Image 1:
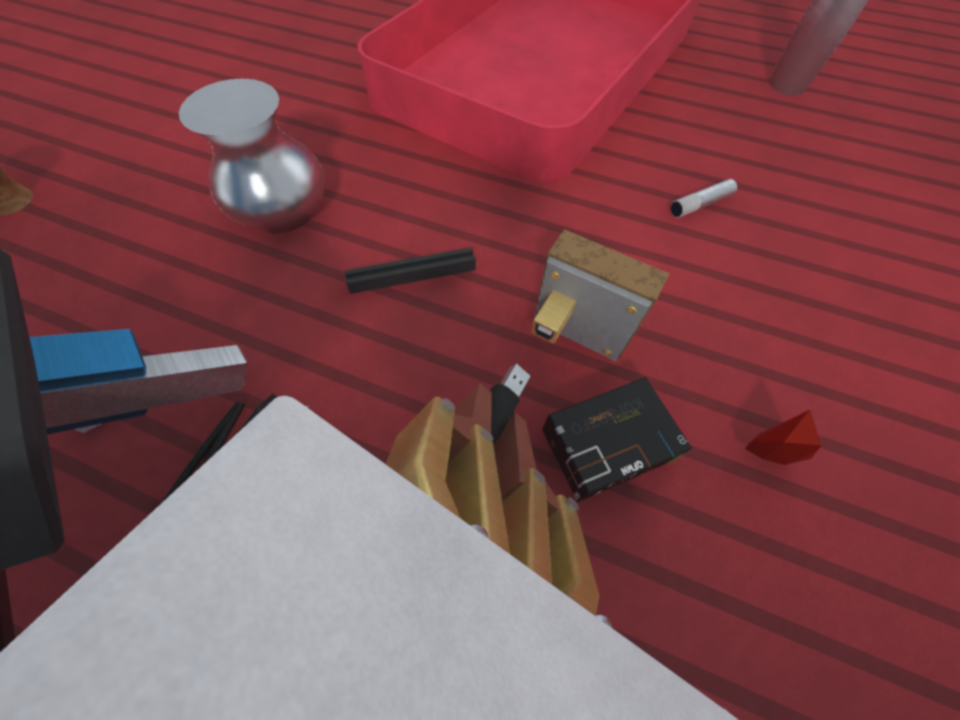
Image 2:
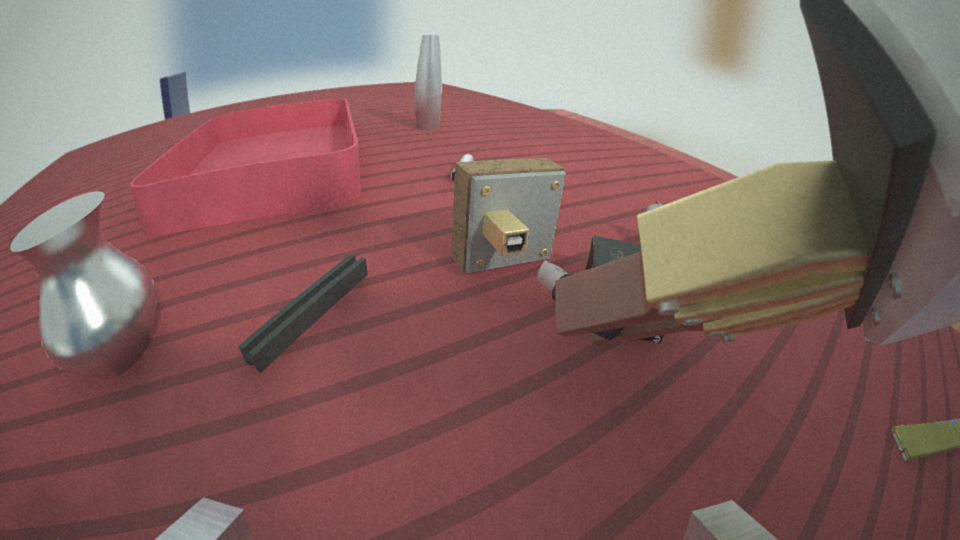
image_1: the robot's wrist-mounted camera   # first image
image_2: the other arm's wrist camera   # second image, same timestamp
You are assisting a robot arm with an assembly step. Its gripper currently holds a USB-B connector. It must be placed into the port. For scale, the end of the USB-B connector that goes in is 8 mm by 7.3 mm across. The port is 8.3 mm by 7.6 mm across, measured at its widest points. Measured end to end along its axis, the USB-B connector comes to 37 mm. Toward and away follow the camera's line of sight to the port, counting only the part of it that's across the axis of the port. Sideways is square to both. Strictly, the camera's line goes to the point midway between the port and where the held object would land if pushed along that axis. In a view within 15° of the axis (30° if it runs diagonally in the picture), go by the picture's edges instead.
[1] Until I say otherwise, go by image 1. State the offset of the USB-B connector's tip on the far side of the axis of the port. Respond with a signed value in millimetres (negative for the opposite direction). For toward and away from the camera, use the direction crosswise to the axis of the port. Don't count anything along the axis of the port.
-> -1.0
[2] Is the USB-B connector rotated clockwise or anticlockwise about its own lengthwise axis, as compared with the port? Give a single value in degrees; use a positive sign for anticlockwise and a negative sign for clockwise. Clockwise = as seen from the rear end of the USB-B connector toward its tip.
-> -29
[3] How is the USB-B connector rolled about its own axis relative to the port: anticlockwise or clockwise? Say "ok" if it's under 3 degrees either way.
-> clockwise
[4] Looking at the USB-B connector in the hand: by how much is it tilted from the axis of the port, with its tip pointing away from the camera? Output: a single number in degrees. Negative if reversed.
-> 5
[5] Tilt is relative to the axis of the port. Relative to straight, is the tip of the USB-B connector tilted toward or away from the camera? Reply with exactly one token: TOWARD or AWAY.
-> AWAY
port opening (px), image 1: (543, 332)
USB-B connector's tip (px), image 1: (518, 371)
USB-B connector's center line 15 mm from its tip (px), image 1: (502, 398)
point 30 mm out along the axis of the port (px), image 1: (511, 384)
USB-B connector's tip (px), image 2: (546, 271)
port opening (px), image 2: (515, 242)
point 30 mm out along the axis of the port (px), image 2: (555, 283)
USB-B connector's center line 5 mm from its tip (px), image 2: (554, 278)
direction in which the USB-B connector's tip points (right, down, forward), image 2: [-0.43, -0.45, 0.78]
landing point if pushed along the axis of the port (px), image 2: (515, 240)
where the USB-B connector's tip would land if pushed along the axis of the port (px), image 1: (544, 331)
